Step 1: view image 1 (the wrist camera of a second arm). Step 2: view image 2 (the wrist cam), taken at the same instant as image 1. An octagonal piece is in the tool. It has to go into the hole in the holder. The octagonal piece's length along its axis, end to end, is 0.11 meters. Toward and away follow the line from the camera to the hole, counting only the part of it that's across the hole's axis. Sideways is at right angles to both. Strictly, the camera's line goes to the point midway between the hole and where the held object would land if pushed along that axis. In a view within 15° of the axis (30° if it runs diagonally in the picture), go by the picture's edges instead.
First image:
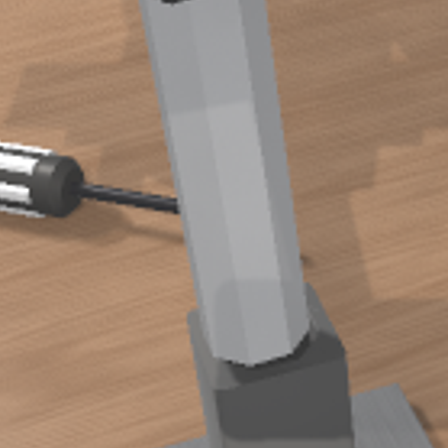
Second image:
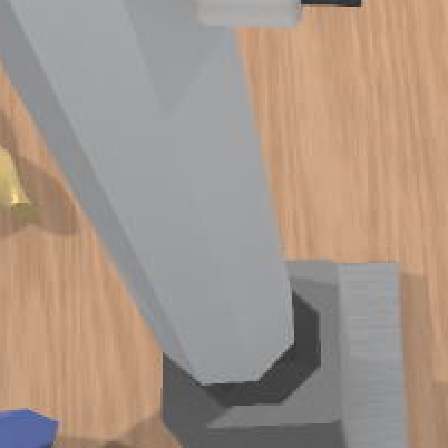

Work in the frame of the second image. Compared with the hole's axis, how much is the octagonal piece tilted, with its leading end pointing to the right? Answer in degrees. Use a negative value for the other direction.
-1

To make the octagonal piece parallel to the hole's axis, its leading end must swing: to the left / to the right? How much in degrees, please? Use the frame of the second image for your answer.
1° right

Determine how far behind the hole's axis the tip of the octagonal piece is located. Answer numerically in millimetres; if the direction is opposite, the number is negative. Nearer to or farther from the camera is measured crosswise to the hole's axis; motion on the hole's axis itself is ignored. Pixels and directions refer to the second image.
3

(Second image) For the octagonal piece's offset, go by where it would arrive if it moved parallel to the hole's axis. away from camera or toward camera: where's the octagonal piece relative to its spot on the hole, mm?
away from camera, 3 mm
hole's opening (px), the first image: (264, 333)
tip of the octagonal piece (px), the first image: (256, 330)
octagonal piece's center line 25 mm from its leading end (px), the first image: (240, 233)
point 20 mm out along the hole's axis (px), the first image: (253, 258)
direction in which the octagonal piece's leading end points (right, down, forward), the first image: [0.09, 0.83, 0.55]
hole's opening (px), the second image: (251, 342)
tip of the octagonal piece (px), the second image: (227, 321)
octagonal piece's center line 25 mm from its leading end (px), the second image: (201, 251)
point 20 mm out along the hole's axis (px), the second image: (233, 293)
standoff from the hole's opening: 4 mm
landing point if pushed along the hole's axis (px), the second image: (231, 330)
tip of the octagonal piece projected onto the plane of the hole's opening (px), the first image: (258, 345)
